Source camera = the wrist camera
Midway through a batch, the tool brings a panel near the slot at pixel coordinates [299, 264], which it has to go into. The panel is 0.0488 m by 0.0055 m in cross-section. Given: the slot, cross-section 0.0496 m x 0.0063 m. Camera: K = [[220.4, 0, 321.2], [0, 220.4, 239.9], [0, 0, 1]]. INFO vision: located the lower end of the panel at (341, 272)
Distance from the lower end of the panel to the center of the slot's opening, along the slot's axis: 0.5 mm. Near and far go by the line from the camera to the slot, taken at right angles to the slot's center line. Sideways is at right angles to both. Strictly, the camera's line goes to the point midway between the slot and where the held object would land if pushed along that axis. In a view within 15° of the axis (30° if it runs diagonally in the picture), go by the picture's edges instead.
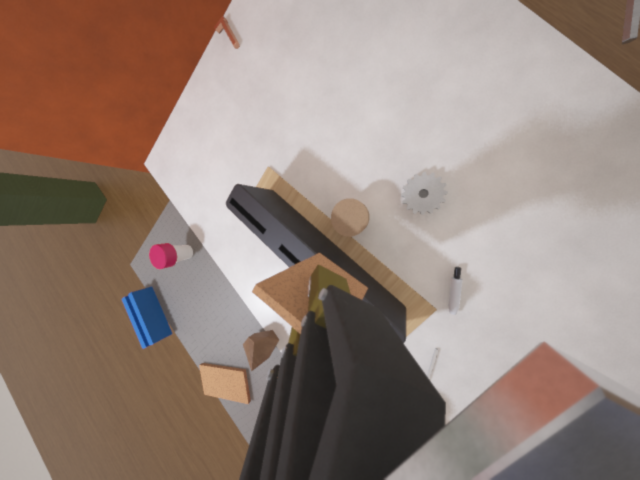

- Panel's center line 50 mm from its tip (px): (319, 293)
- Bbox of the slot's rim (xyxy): [278, 243, 321, 286]
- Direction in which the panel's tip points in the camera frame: [0.35, -0.12, 0.93]
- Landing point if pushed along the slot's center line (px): (341, 272)
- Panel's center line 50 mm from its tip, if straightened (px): (319, 292)

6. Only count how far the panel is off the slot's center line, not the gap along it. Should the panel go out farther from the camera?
Yes

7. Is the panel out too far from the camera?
No

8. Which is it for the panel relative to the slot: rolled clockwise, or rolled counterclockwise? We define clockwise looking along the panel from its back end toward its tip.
Counterclockwise

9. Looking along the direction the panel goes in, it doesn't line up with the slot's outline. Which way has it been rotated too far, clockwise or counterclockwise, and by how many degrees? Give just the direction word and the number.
counterclockwise 6.2

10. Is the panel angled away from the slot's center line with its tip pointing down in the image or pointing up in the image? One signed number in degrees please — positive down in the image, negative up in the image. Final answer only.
-0.8
